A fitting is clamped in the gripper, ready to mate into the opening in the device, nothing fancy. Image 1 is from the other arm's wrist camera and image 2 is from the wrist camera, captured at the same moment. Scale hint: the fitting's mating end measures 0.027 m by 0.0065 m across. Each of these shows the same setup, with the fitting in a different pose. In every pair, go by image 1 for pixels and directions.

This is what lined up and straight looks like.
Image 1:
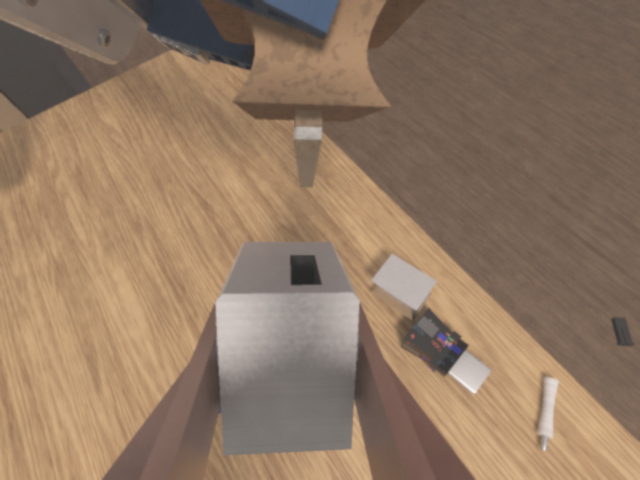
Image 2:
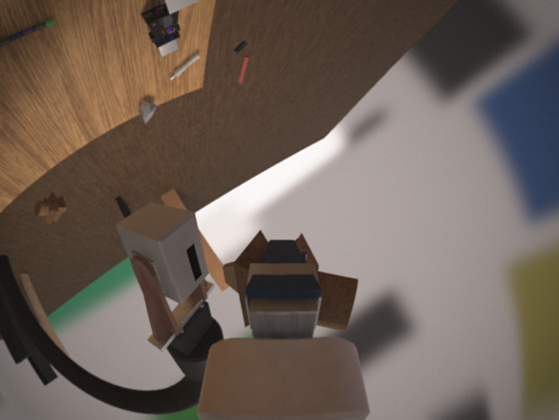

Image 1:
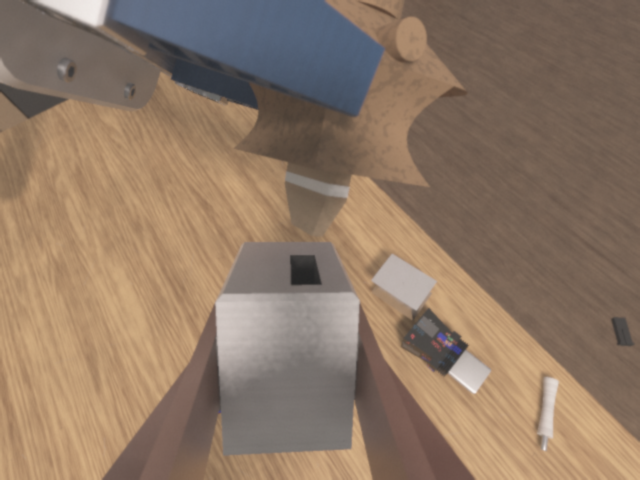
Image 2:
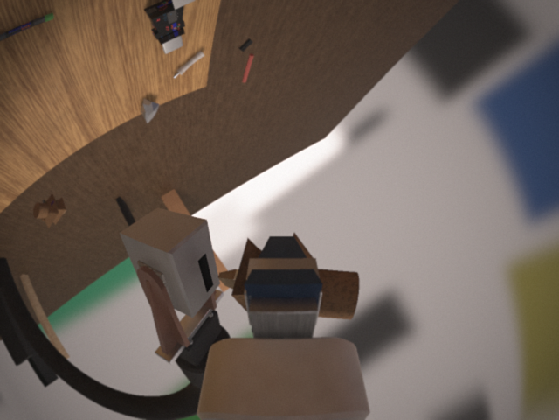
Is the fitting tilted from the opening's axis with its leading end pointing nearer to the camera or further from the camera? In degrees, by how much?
1.2° nearer
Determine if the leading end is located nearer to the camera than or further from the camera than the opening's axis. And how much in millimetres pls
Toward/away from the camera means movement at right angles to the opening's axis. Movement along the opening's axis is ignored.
0.5 mm nearer
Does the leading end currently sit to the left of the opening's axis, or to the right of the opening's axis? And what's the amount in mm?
0.5 mm right
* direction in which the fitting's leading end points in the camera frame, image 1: [-0.17, 0.96, 0.22]
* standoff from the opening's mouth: 12.3 mm
